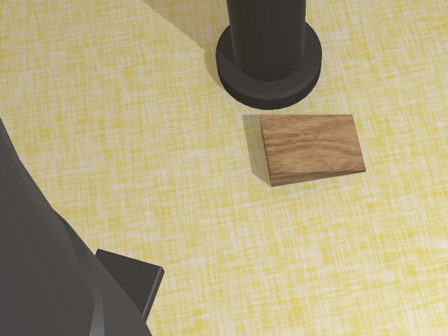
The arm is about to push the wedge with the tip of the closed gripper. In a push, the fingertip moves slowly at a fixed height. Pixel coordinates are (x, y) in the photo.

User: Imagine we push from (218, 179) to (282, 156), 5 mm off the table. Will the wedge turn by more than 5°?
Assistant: No
